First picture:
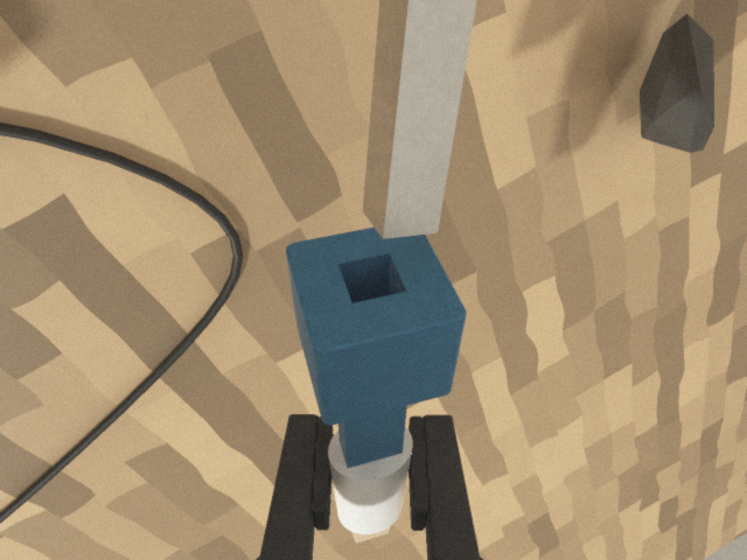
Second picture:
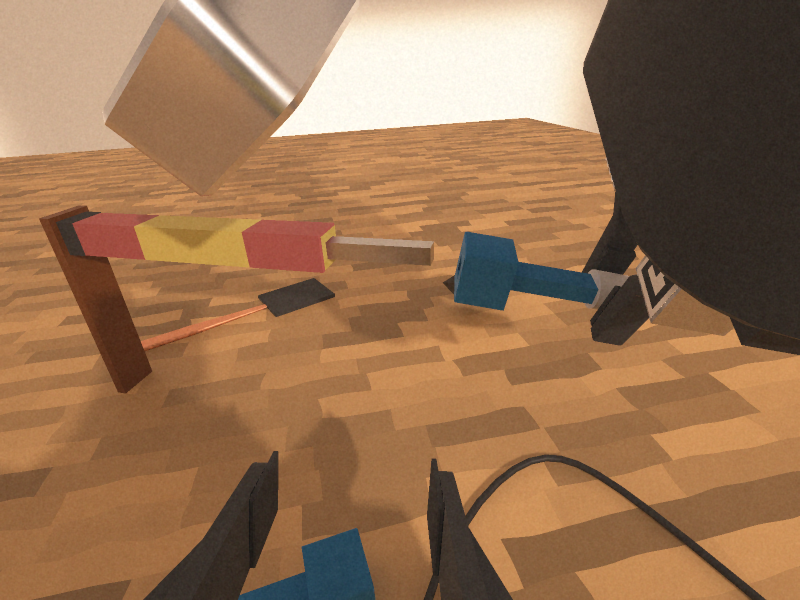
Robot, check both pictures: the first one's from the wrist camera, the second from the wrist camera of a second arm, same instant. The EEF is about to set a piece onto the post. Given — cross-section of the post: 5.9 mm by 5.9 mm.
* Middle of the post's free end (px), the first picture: (399, 221)
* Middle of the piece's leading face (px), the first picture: (371, 277)
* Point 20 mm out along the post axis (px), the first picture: (381, 367)
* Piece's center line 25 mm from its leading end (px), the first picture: (370, 394)
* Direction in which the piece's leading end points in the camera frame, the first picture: [0.01, -0.68, -0.74]
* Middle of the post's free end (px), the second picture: (432, 253)
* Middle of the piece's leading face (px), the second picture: (459, 266)
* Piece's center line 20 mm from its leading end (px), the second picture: (522, 277)
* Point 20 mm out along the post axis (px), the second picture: (496, 257)
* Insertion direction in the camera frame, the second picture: [-0.97, -0.08, 0.25]
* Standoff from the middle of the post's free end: 8.8 mm
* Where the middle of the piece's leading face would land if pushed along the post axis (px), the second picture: (431, 264)
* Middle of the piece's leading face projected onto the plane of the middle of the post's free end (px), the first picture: (378, 208)
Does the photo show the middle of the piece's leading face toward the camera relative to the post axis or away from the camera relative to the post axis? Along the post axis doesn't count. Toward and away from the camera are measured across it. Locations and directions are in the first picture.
Away
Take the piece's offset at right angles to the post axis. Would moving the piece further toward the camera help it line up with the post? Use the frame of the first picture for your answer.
Yes
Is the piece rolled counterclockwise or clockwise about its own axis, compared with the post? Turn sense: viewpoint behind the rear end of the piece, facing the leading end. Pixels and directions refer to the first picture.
Counterclockwise
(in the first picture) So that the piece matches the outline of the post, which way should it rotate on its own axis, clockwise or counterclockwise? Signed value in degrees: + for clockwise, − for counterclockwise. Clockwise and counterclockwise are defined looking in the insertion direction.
3
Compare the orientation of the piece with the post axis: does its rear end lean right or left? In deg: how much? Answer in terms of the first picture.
Right, 3°
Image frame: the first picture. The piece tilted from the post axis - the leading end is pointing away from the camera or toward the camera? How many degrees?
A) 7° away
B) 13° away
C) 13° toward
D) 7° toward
C
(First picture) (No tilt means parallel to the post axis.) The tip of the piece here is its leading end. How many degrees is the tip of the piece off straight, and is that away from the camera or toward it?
13°, toward the camera
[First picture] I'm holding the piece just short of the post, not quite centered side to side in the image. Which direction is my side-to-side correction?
Rightward.
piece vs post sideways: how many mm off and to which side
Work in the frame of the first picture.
2.3 mm, left
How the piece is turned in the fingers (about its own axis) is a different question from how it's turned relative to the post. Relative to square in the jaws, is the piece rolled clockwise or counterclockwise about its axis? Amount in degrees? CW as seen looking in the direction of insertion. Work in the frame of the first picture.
Clockwise, 17°
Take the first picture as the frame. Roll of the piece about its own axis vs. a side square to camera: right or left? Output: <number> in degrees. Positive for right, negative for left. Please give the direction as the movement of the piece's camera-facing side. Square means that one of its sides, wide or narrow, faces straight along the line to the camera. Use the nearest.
17
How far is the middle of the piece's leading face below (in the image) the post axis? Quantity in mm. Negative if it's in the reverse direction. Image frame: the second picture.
3.5
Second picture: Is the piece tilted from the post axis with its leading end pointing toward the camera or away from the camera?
Toward
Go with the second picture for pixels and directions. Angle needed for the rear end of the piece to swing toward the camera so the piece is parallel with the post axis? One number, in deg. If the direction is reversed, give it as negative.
12
